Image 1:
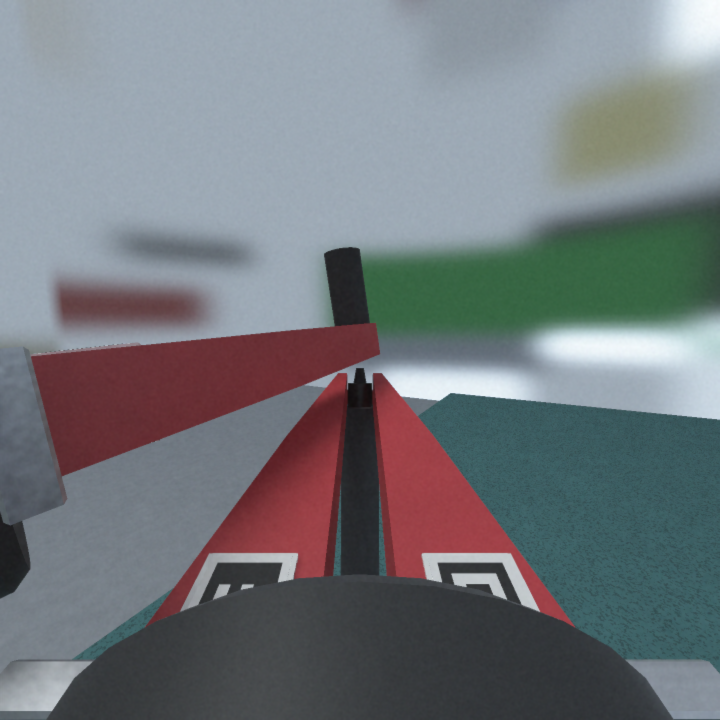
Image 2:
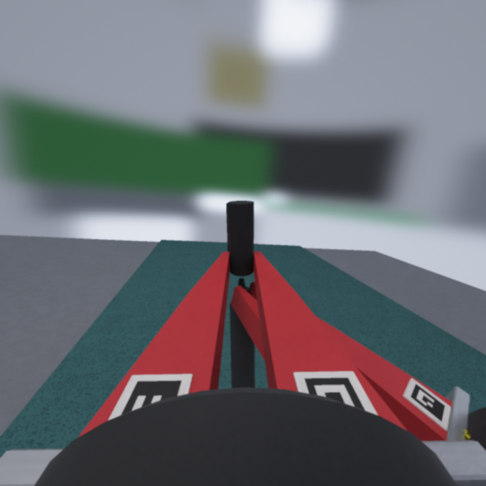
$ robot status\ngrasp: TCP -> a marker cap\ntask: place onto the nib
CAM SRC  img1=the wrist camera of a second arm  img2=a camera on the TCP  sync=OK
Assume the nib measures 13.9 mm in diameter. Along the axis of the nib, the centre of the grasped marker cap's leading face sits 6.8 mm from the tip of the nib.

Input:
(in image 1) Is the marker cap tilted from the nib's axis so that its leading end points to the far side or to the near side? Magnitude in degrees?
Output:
Far side, 10 degrees
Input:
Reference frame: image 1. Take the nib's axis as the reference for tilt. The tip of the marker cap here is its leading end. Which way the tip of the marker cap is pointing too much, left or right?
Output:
It points too much to the right.
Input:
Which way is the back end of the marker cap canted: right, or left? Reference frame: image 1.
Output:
It's canted left.
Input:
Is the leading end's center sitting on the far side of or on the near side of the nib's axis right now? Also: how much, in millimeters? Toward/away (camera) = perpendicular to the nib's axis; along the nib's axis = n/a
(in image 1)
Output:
Near side, 2.4 mm
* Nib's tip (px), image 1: [360, 367]
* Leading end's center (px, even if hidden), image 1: [356, 354]
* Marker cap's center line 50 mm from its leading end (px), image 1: [342, 257]
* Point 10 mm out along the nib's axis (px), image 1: [360, 349]
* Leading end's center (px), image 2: [241, 271]
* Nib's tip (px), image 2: [241, 278]
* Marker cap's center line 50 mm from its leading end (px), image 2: [240, 205]
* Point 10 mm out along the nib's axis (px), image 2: [241, 266]
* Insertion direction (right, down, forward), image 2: [0.02, 0.99, 0.10]
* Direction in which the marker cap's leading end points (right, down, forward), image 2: [0.01, 0.95, 0.32]
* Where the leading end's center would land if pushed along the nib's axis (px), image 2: [241, 279]
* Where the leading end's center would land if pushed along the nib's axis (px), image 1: [356, 367]
